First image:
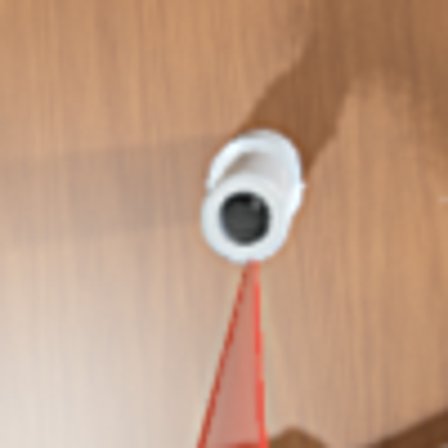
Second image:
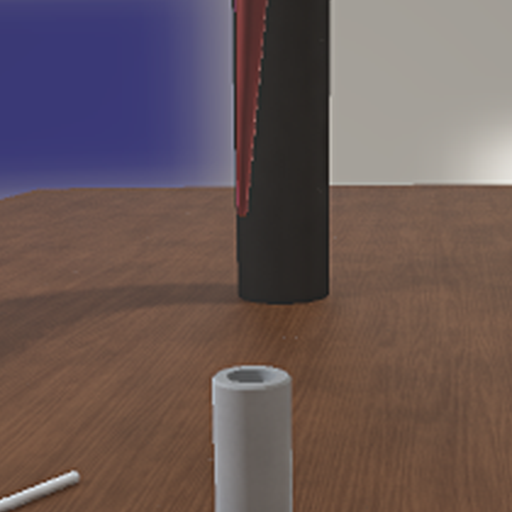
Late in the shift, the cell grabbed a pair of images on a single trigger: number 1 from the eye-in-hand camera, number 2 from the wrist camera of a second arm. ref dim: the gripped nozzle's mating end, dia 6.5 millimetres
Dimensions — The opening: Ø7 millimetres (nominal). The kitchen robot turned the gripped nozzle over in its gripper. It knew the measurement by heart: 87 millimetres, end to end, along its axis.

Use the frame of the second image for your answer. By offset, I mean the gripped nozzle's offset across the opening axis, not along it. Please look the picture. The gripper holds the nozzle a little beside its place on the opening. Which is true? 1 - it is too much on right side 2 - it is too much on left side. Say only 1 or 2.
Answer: 2

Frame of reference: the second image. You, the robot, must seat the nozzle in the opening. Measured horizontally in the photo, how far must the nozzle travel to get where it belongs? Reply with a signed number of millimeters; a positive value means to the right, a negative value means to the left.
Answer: +1 mm

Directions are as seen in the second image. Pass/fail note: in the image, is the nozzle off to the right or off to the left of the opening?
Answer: Off to the left

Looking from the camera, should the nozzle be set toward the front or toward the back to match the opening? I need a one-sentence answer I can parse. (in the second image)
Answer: It should be set toward the front.

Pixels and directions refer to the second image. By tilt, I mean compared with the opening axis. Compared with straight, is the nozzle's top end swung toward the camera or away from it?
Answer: The top end is swung away from the camera.

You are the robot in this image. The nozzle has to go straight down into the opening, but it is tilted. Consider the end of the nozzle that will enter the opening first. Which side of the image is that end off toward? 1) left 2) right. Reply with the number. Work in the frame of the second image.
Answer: 1

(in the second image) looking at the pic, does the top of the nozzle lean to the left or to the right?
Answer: right
